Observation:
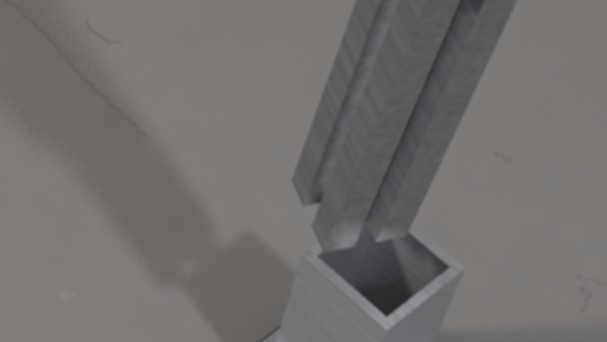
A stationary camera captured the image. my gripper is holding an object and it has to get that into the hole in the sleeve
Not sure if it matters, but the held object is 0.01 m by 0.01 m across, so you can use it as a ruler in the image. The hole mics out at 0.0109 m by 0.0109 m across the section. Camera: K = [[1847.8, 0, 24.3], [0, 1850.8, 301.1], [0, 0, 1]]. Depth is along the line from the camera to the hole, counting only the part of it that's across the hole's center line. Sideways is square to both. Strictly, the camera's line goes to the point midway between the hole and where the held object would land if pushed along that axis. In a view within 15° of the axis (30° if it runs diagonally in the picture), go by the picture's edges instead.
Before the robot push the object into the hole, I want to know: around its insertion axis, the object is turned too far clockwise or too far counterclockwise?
Too far clockwise
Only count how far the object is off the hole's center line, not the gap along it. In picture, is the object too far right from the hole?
No
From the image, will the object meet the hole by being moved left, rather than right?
No
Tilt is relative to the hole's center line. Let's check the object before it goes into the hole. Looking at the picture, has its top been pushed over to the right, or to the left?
Right
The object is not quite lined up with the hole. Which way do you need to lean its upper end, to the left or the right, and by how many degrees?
To the left, 2.7°
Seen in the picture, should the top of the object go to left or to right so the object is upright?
left
